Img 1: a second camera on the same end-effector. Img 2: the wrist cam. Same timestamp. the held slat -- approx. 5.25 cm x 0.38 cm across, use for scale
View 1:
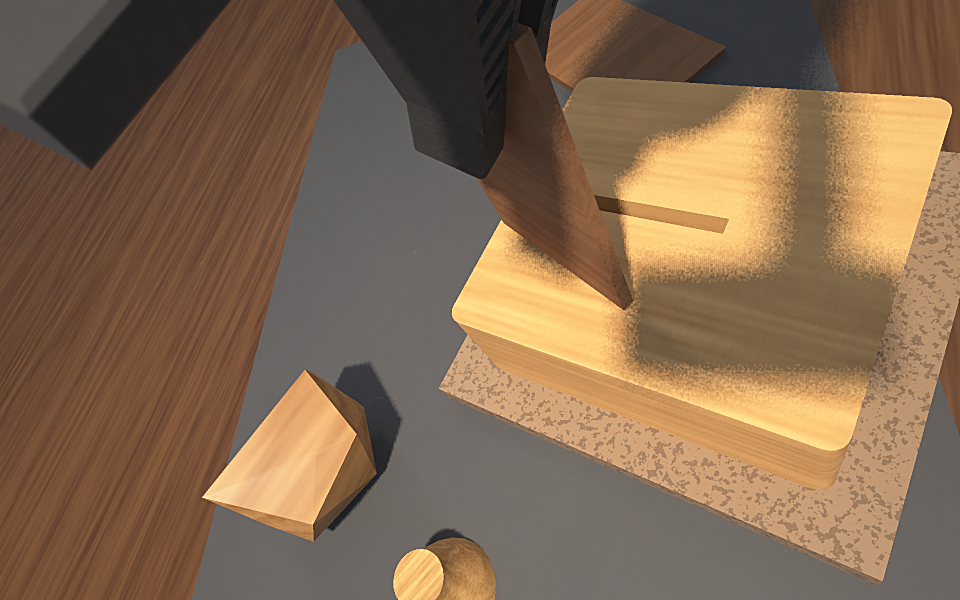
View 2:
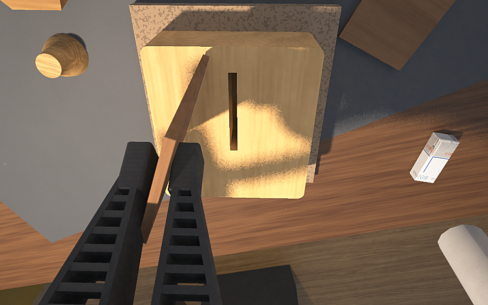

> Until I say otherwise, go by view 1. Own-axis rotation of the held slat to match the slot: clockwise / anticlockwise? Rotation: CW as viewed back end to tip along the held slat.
anticlockwise
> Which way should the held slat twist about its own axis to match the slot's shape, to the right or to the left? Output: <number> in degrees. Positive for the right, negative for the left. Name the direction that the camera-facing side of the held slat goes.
20
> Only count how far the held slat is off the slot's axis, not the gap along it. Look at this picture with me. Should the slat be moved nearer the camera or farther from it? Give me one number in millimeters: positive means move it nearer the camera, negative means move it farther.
-9.1 mm
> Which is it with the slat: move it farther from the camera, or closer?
Move it farther from the camera, 9.1 mm.
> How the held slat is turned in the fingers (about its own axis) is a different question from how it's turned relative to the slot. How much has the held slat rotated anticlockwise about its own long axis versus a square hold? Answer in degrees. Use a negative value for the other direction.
-20
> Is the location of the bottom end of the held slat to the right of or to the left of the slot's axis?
left
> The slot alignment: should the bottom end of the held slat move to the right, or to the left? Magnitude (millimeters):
24.8 mm right
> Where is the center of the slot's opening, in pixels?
(634,209)
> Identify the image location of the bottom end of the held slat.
(563,258)
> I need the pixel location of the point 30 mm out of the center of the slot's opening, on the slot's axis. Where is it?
(614,141)
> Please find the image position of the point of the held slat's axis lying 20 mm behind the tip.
(543,220)
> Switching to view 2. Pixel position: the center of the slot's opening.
(233,114)
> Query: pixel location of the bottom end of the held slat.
(194,96)
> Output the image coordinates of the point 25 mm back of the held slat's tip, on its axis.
(186,115)
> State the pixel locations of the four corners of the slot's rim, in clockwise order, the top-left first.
(227,72), (236,72), (237,150), (230,150)
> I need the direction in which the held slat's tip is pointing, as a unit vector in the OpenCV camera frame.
[0.02, -0.55, 0.83]
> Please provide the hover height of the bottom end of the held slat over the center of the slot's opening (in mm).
2.4
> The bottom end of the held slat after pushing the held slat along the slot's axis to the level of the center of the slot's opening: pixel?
(194,95)
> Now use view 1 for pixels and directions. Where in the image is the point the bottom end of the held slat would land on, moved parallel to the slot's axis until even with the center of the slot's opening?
(565,263)
